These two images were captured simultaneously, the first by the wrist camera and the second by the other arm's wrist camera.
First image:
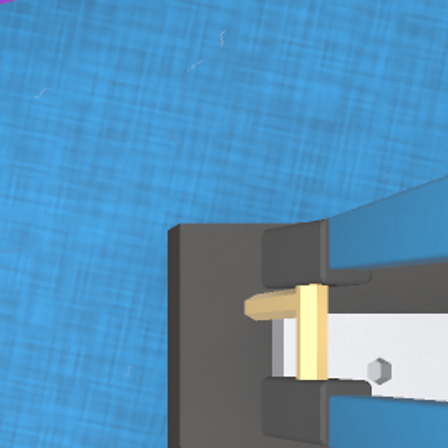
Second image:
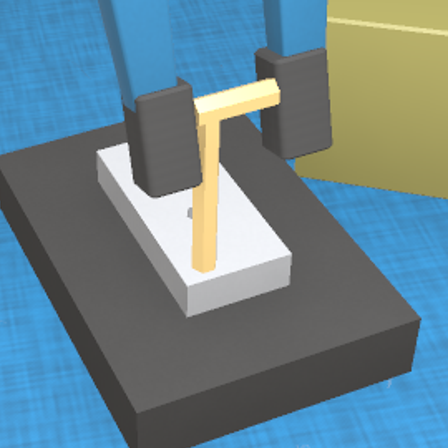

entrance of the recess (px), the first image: (379, 371)
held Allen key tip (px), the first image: (255, 307)
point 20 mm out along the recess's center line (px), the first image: (426, 375)
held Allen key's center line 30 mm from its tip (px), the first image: (311, 301)
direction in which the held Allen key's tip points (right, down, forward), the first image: [0.00, 0.00, 1.00]
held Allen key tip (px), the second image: (203, 265)
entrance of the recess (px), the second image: (199, 213)
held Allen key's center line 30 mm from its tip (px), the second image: (207, 110)
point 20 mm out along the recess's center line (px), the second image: (200, 123)
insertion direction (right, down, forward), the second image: [0.05, 0.74, 0.67]
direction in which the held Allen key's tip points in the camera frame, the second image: [0.05, 0.74, 0.67]
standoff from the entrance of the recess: 1.14 cm
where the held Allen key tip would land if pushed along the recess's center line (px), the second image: (202, 316)
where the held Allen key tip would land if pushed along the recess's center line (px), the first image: (239, 309)

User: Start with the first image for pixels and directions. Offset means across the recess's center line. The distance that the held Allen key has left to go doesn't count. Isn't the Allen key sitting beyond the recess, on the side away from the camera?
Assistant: No

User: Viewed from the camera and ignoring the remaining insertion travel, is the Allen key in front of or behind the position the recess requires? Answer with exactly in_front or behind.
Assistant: in_front

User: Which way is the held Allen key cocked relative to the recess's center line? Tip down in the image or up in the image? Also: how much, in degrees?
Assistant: 0 degrees

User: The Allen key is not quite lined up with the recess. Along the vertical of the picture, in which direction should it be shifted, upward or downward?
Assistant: Downward

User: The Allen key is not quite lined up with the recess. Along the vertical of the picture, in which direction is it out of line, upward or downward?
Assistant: Upward
